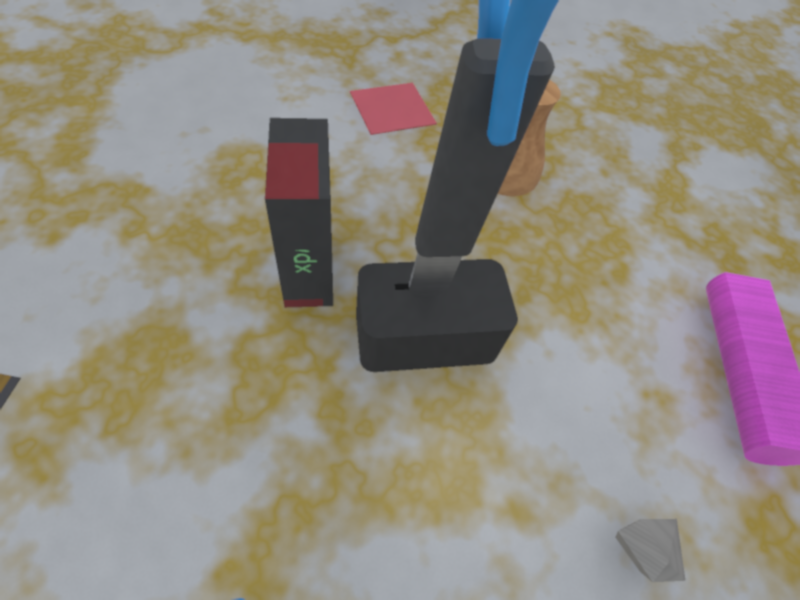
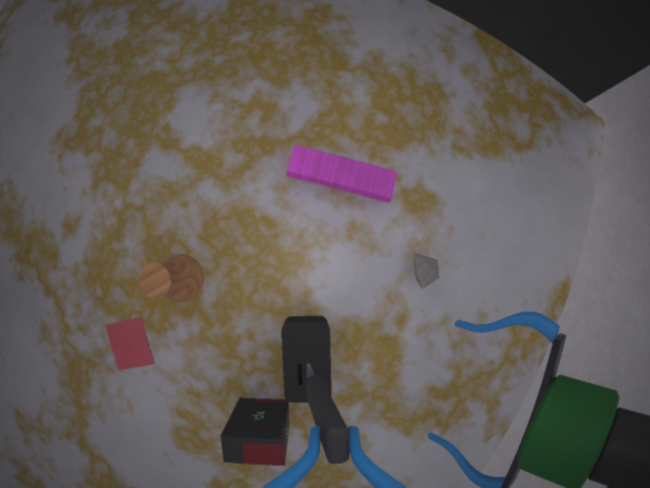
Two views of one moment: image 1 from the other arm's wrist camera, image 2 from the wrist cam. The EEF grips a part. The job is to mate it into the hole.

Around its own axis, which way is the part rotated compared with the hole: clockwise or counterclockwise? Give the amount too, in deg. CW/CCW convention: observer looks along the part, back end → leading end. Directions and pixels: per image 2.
1° clockwise
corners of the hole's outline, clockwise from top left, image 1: (394, 283), (435, 282), (436, 288), (395, 290)
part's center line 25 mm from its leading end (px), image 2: (311, 380)
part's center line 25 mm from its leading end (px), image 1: (435, 268)
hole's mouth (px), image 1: (415, 286)
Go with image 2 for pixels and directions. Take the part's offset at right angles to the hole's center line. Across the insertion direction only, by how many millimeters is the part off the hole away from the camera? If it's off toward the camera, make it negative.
-3.9 mm
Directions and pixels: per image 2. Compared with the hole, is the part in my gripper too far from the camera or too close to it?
It's too close to the camera.
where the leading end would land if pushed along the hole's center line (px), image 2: (307, 370)
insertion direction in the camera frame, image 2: [-0.05, 0.06, 1.00]
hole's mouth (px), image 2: (300, 374)
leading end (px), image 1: (425, 296)
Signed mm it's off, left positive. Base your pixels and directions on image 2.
-5.8 mm
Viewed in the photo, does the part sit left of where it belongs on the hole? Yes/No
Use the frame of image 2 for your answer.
No
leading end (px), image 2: (307, 370)
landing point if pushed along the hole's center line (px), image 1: (425, 296)
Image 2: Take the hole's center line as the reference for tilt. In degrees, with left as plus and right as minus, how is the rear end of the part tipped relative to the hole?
-7°
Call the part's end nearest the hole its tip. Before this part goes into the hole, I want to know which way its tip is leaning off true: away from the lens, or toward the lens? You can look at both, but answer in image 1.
Away from the lens
